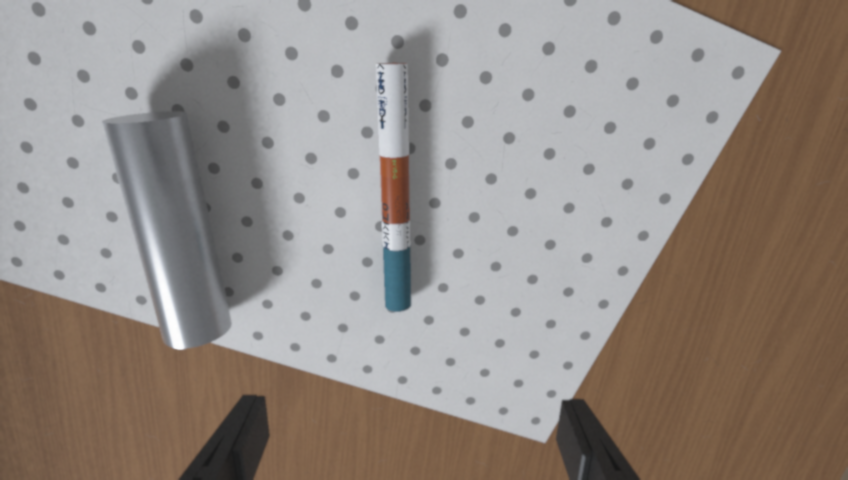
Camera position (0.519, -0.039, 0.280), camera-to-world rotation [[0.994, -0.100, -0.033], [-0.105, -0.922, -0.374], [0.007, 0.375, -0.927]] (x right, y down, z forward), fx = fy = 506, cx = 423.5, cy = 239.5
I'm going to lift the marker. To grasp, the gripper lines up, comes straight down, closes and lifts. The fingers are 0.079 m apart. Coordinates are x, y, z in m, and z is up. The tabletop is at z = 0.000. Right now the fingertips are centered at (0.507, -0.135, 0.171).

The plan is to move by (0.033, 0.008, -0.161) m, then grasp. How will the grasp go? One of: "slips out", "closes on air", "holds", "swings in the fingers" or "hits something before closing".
hits something before closing
